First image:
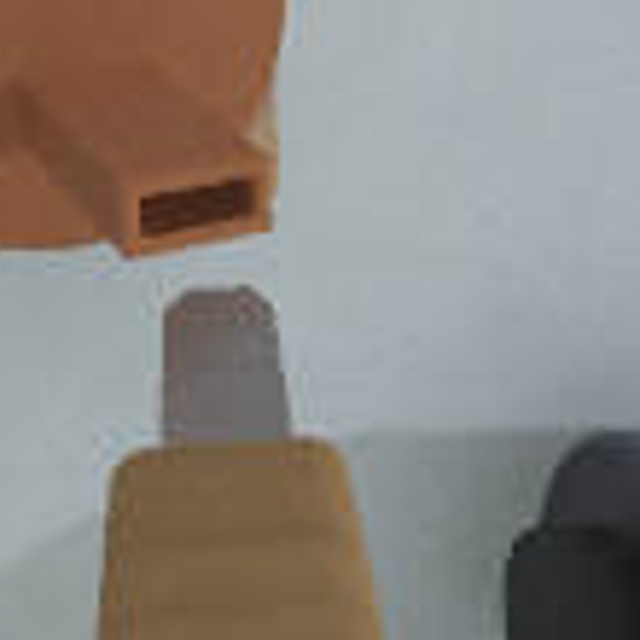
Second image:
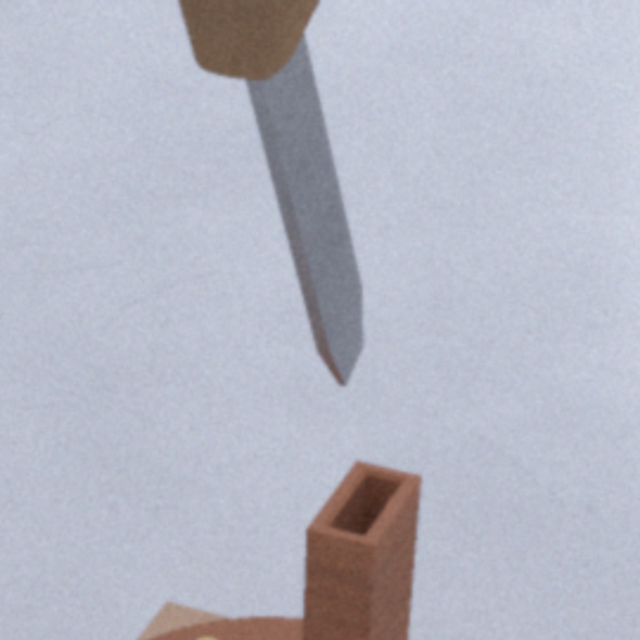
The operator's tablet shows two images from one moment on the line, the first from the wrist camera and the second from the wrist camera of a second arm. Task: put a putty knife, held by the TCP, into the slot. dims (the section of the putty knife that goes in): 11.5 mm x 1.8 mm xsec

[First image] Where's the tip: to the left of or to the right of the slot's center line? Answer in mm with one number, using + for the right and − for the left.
-7.3

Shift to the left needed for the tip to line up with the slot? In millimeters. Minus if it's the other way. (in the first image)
-7.3

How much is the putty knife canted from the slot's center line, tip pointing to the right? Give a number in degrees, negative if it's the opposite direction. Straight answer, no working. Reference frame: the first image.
+21

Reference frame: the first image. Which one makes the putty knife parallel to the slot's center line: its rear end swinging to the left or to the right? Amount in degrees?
21° right

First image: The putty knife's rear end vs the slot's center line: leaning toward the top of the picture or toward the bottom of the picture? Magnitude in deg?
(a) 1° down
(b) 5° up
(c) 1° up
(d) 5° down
b

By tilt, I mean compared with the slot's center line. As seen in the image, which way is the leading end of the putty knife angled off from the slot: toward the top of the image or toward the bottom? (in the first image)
bottom

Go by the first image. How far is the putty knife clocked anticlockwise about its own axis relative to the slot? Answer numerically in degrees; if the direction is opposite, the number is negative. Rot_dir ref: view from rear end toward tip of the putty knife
0

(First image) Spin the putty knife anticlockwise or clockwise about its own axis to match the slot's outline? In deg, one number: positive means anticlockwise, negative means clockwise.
0
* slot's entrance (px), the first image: (199, 208)
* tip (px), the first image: (217, 291)
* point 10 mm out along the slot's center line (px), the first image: (231, 238)
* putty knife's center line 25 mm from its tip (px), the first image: (222, 381)
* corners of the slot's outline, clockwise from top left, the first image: (141, 199), (254, 177), (256, 217), (143, 240)
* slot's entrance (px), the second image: (365, 501)
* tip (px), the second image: (351, 366)
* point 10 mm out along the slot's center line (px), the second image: (369, 435)
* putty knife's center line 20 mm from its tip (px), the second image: (321, 242)
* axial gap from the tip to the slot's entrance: 23.4 mm
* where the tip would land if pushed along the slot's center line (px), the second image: (343, 527)
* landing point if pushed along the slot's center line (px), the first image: (143, 216)
